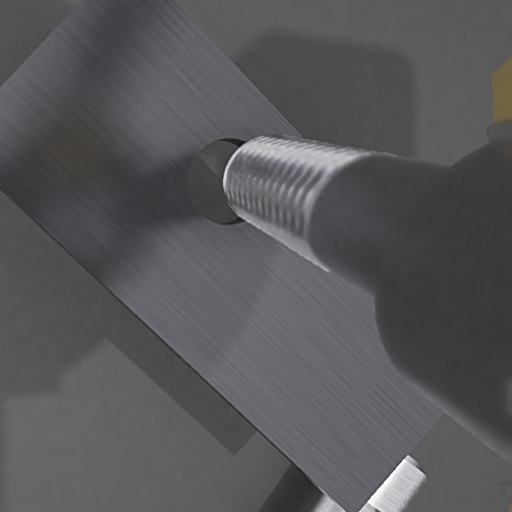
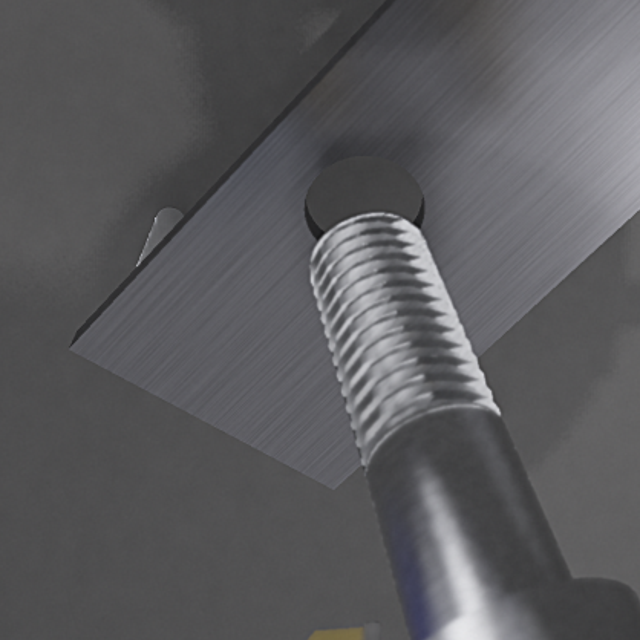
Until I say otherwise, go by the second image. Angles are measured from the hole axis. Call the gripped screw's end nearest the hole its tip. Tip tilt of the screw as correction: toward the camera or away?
As correction, the tip should be tilted 10° away from the camera.
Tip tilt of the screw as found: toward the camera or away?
As found, the tip is tilted 10° toward the camera.
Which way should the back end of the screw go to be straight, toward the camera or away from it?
Toward the camera, by 10°.
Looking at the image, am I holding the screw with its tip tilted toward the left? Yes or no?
Yes
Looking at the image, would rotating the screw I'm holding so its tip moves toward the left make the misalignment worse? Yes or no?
Yes
